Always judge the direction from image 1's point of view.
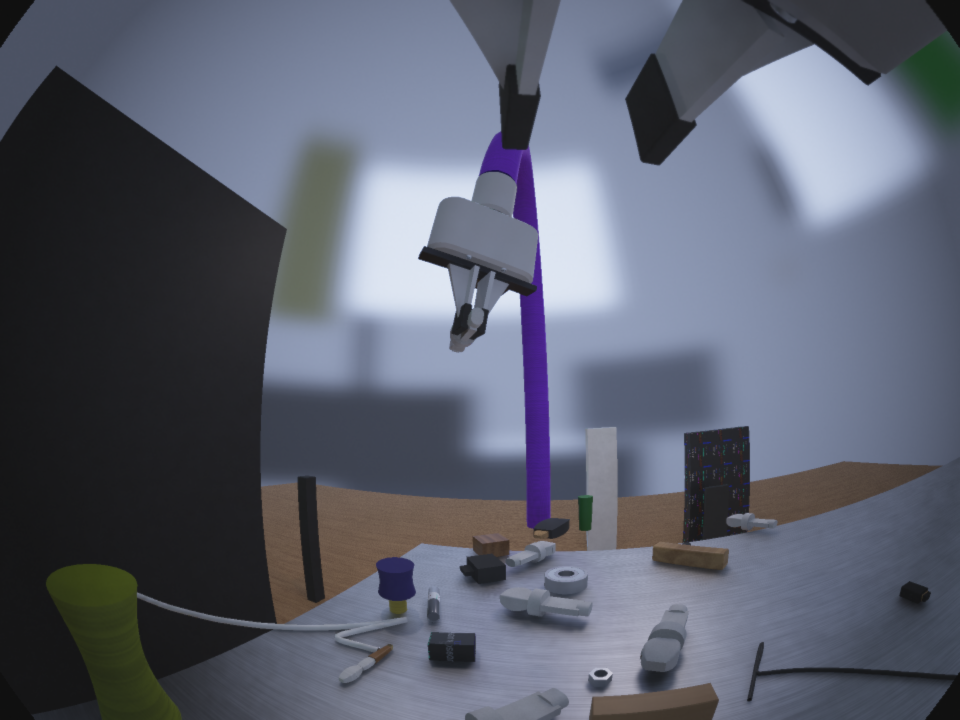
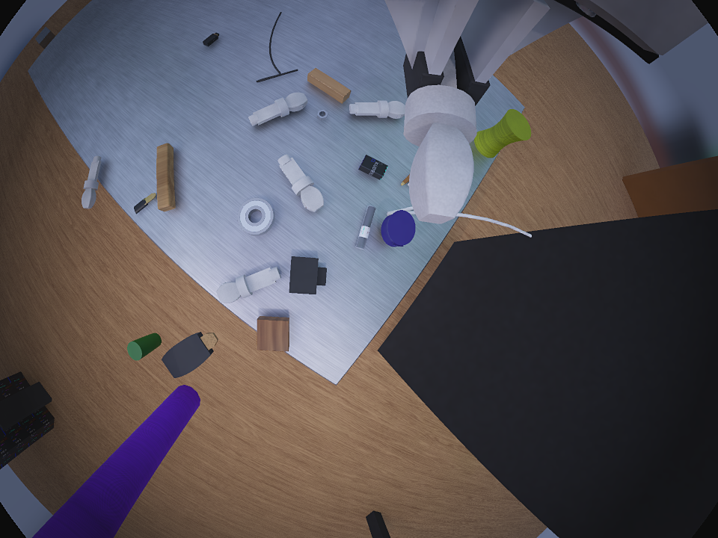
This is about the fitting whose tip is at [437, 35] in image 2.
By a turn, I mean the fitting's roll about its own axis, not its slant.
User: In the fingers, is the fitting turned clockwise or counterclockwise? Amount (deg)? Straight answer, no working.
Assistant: 0 degrees
